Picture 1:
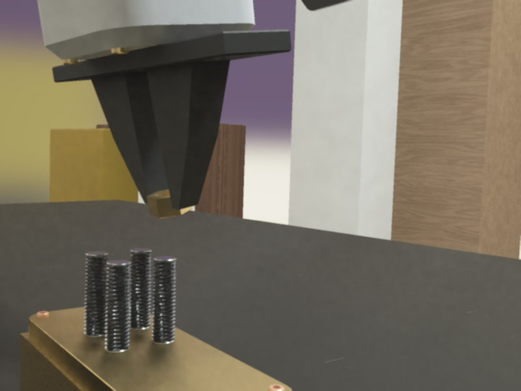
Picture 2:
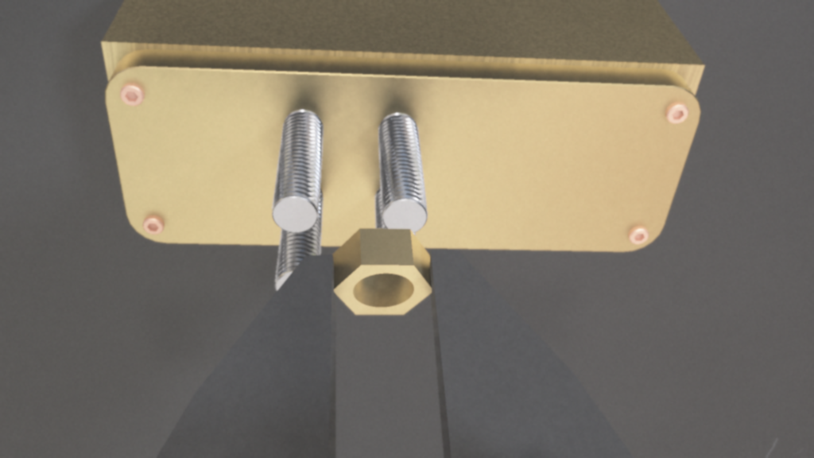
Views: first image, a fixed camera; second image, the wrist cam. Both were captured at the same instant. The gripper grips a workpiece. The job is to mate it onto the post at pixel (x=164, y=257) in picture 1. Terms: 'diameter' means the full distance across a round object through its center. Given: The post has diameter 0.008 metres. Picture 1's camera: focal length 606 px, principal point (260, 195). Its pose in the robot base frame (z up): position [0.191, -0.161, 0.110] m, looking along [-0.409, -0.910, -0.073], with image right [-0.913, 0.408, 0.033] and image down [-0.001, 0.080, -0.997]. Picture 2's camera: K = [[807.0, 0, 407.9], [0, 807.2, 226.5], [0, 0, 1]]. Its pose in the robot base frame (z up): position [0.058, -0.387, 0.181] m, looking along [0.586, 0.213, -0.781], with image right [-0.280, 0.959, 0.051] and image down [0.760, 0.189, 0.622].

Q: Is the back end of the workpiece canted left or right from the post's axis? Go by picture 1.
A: left

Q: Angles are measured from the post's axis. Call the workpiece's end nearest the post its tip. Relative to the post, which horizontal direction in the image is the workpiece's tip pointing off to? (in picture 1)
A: Right

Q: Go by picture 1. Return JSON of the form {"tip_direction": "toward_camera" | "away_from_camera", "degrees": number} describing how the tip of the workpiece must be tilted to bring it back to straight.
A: {"tip_direction": "toward_camera", "degrees": 8}

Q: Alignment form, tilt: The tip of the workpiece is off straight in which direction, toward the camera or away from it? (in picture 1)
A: The tip is off straight by 8° away from the camera.

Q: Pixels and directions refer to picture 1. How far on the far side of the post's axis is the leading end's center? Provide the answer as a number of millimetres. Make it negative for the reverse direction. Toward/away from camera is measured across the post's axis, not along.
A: 6.2
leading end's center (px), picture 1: (171, 212)
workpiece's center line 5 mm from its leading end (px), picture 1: (169, 198)
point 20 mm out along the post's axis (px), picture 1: (166, 198)
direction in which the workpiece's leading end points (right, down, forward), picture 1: [0.13, 0.96, 0.24]
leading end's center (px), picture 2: (381, 253)
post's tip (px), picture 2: (405, 217)
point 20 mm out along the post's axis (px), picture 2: (411, 299)
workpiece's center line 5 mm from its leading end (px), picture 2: (382, 280)
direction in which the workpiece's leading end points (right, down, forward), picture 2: [-0.07, -0.78, 0.62]
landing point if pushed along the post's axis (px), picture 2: (379, 195)
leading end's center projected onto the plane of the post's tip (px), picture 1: (170, 254)
